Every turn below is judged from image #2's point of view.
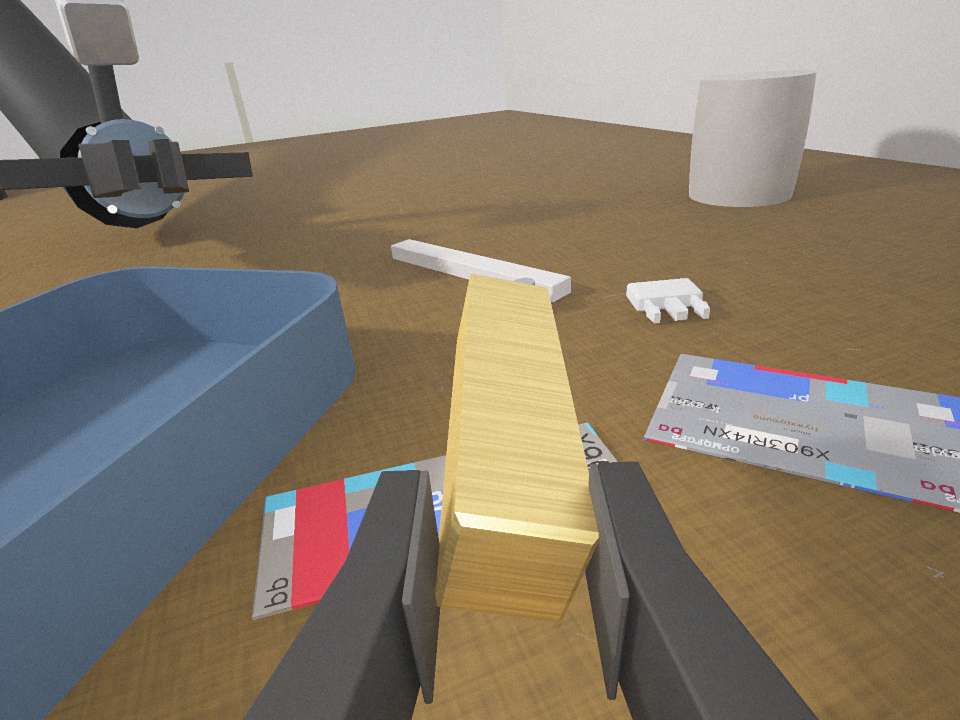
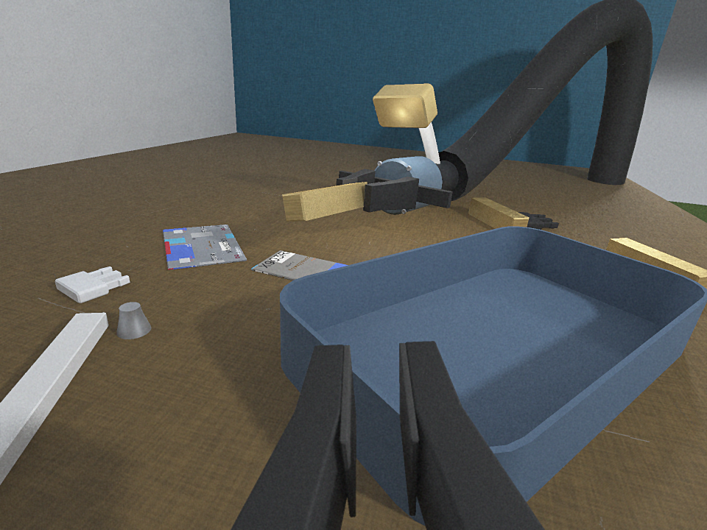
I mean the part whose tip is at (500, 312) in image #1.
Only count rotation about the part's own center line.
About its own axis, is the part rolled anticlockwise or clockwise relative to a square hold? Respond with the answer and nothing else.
anticlockwise
